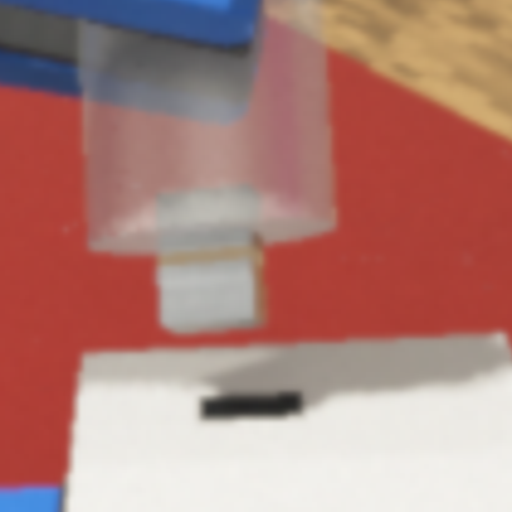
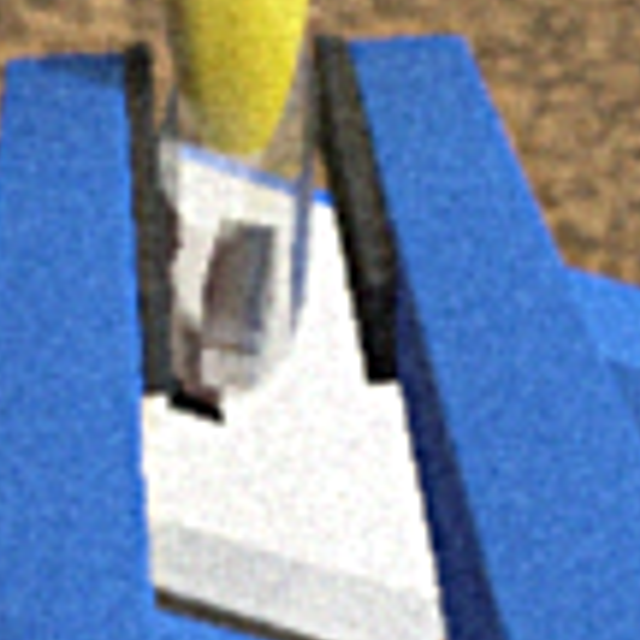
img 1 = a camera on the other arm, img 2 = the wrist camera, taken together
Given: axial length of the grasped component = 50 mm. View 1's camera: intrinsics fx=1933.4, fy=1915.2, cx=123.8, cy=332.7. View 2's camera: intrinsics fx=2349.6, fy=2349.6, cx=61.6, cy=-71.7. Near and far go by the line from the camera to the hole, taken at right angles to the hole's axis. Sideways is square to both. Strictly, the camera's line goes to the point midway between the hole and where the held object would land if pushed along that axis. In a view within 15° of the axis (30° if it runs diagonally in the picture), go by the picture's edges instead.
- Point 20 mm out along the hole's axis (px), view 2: [351, 204]
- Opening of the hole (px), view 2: [192, 373]
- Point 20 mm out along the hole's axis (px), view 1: [240, 134]
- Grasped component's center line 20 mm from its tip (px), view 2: [238, 150]
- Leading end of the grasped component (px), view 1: [214, 326]
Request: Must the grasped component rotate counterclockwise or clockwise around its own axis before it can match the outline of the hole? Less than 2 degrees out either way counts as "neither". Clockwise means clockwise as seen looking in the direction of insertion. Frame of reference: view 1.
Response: Counterclockwise
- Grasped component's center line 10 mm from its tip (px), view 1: [207, 186]
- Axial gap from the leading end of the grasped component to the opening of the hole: 6.2 mm
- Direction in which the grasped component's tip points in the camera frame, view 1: [0.04, 0.99, -0.16]
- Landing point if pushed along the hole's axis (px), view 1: [218, 407]
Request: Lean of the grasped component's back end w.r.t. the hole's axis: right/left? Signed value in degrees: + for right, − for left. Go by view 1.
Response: 0
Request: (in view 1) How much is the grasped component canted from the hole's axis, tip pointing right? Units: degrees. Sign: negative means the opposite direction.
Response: 0
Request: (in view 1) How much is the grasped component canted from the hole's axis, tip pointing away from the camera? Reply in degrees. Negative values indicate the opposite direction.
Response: -31
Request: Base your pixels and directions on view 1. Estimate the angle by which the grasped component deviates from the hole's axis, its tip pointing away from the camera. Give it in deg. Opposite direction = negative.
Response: -31
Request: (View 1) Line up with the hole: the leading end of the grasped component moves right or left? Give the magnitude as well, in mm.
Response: 2.3 mm right
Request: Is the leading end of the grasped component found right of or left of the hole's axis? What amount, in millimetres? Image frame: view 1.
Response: 2.3 mm left
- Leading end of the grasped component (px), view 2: [239, 351]
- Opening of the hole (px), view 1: [250, 407]
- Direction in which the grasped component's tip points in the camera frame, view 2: [0.05, 0.73, 0.68]
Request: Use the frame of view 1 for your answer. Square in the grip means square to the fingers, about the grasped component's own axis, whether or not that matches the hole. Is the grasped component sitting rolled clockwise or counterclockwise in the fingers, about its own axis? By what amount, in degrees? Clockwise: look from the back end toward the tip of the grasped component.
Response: 14 degrees clockwise
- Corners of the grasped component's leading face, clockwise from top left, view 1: [161, 326], [254, 318], [266, 326], [175, 334]
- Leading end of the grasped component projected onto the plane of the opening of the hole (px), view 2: [191, 400]
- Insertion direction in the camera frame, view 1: [0.06, 0.93, 0.37]
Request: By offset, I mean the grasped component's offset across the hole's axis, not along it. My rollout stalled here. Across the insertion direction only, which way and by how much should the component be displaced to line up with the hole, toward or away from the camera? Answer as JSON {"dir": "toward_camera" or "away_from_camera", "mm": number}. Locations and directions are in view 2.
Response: {"dir": "away_from_camera", "mm": 1.9}
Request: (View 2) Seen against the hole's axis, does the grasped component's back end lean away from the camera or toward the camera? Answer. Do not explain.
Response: Toward
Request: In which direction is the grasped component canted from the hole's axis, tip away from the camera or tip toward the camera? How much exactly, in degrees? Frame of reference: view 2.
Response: 20 degrees away
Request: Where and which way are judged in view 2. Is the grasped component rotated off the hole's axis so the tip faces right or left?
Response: Right
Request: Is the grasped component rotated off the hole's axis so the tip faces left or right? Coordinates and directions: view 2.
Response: Right
